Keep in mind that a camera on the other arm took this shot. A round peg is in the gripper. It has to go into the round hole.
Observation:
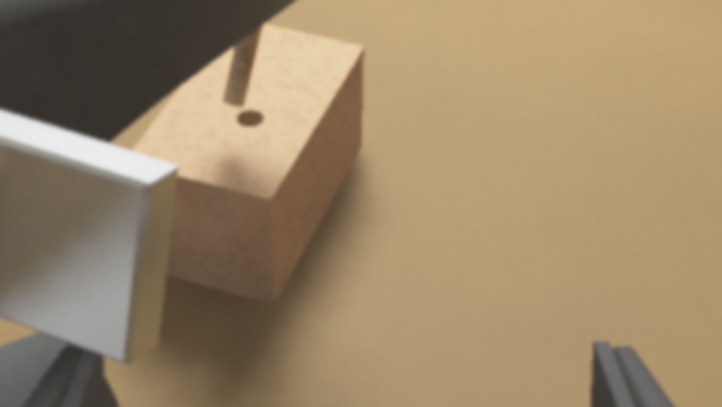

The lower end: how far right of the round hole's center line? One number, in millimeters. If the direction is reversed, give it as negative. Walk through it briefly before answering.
Lower end at (233, 103), round hole at (249, 118)
Gap along the axis ≈ 7.9 mm
Pushed straight in, it lands at (234, 138)
Its miss has a component of 15.9 px left
Scale that way ≈ 5.61 px/mm
Offset = 15.9 / 5.61 = 2.8 mm
Answer: -2.8
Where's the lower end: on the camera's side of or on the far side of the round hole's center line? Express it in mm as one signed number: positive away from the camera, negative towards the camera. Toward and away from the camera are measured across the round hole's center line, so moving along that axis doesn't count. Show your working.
Lower end at (233, 103), round hole at (249, 118)
Gap along the axis ≈ 7.9 mm
Pushed straight in, it lands at (234, 138)
Its miss has a component of 19.2 px towards the camera
Scale that way ≈ 3.54 px/mm
Offset = 19.2 / 3.54 = 5.4 mm
Answer: -5.4
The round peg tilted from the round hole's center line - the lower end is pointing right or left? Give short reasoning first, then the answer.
Lower end at (233, 103)
10 mm back along its center line: (246, 48)
If it were straight, that would be at (231, 57)
The difference has a component of 15.3 px right
At about 5.85 px/mm, that's 15.3 / 5.85 = 2.6 mm
Its back end leans asin(2.6 / 10) = 15° that way, so its lower end points left
Answer: left
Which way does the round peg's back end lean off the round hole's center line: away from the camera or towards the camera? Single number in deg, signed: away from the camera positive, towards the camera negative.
26
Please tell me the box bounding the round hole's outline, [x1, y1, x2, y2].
[235, 109, 264, 127]
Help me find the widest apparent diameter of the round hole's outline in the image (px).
28 px
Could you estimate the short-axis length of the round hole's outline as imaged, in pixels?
18 px
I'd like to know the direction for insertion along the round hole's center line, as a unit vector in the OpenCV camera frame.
[-0.01, 0.80, 0.60]
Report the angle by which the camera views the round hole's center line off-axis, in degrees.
51°
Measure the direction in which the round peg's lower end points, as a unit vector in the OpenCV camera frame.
[-0.23, 0.96, 0.16]
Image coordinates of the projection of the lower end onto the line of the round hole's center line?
(248, 83)
